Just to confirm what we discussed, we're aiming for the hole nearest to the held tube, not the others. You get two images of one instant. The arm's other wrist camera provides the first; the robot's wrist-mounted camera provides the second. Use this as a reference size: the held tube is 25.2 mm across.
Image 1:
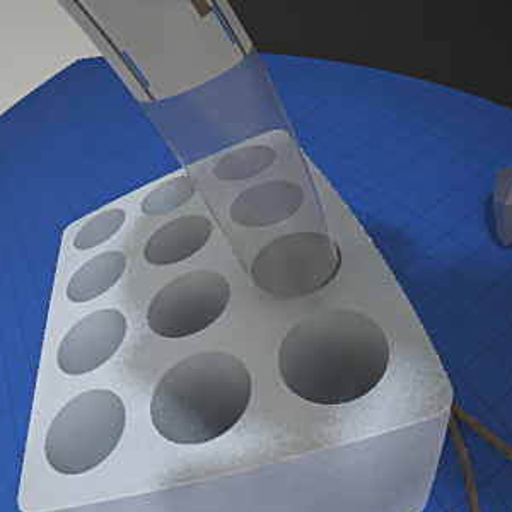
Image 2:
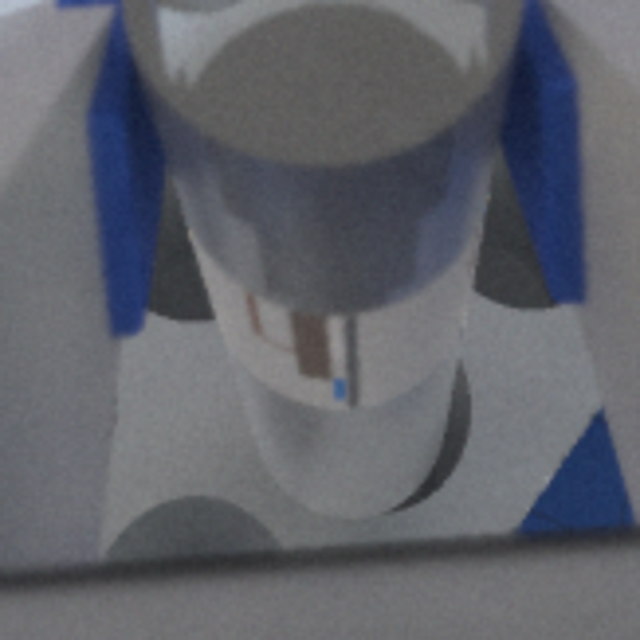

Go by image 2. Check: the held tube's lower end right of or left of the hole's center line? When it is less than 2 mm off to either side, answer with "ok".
Left
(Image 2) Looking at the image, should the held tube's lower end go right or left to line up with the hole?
Right
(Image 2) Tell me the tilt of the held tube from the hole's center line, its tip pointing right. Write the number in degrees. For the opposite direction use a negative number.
3
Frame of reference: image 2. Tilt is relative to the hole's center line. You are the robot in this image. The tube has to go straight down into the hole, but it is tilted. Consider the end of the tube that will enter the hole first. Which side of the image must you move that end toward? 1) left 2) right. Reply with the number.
1
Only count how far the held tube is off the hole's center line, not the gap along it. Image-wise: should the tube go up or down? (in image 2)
Up
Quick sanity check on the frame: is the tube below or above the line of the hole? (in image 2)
Below
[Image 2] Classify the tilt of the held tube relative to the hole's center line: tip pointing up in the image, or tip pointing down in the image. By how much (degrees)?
0°
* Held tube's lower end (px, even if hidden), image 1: (291, 265)
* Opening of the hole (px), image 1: (295, 261)
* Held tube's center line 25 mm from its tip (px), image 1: (259, 189)
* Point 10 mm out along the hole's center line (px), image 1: (285, 233)
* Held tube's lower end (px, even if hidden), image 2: (348, 406)
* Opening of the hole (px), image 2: (372, 399)
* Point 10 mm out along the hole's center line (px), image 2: (375, 378)
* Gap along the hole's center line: 2.1 mm
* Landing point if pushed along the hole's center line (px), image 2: (347, 410)
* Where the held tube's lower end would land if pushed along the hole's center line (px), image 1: (293, 270)
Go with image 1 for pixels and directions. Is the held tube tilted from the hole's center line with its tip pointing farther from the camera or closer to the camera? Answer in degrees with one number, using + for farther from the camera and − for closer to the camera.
2
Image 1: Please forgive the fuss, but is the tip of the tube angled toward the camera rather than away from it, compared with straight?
No
